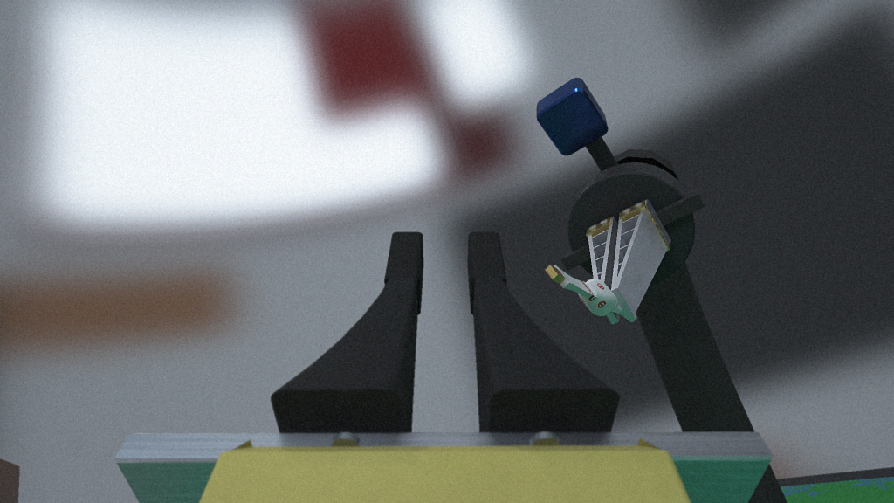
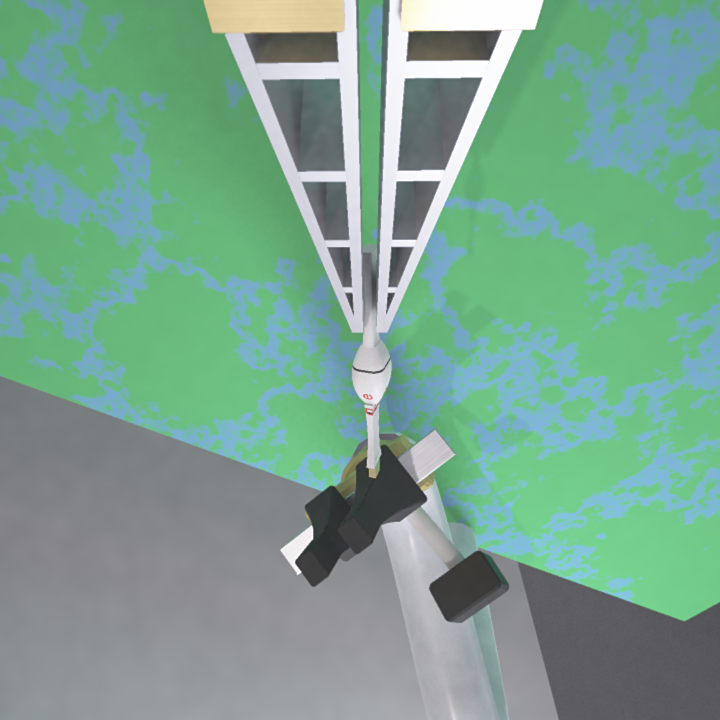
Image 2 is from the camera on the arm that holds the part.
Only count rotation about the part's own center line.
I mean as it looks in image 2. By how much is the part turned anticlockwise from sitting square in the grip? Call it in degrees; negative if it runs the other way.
-19
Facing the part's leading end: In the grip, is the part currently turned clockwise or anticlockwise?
anticlockwise
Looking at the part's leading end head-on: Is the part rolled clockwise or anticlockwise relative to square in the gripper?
anticlockwise
